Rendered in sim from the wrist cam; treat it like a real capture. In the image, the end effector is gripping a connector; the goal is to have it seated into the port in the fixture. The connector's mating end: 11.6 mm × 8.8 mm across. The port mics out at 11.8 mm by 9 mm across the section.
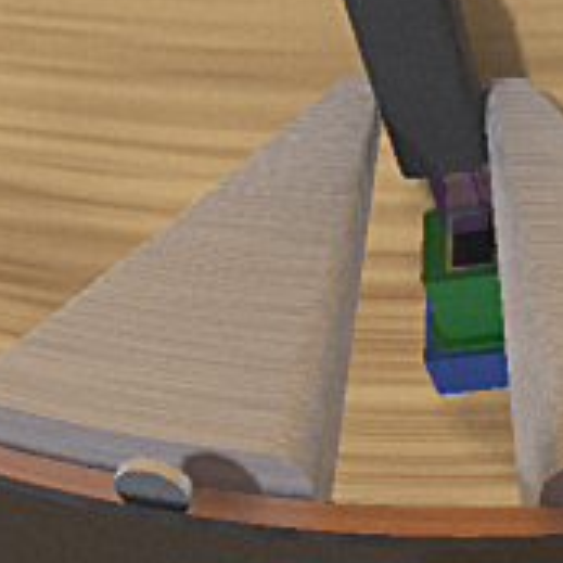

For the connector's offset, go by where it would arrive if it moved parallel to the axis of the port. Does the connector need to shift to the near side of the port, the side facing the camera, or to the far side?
near
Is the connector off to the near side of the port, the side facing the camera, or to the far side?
far
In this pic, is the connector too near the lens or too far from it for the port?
Too far
